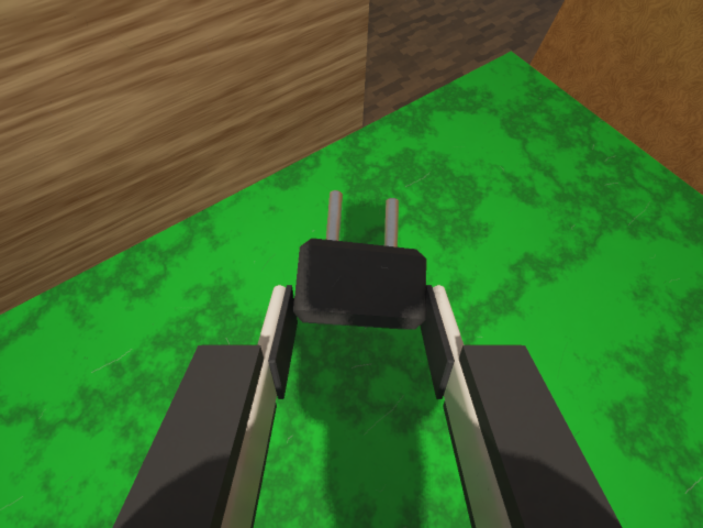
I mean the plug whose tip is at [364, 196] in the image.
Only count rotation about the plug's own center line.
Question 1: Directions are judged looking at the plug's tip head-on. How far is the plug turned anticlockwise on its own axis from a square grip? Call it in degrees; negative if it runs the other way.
9
